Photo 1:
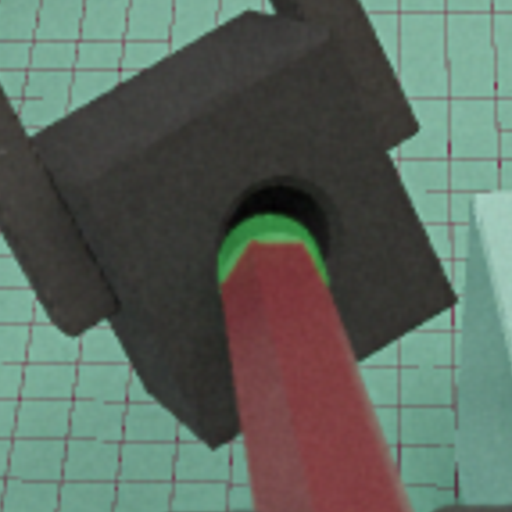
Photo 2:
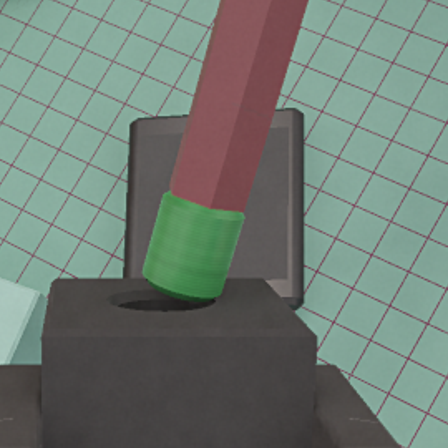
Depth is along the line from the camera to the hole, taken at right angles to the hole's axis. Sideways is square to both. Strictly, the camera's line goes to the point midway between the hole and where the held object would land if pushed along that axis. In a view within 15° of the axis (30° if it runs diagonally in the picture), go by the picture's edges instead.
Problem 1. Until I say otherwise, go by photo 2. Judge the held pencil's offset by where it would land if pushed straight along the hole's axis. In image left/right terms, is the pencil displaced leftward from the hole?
No
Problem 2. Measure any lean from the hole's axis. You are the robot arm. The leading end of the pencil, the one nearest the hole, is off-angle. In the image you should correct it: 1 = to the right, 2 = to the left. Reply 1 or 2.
1
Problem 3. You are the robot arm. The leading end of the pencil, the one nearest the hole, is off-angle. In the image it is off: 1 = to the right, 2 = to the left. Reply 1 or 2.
2
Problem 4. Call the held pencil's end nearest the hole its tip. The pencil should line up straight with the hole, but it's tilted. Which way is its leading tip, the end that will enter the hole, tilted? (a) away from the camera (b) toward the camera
a
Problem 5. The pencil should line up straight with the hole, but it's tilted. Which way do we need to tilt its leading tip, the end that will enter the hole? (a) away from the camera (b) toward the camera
b
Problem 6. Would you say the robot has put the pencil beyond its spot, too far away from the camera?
Yes
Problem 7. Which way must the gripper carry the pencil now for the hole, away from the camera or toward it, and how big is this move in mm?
Toward the camera, 1.1 mm.
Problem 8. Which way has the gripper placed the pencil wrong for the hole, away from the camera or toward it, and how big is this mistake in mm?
Away from the camera, 1.1 mm.
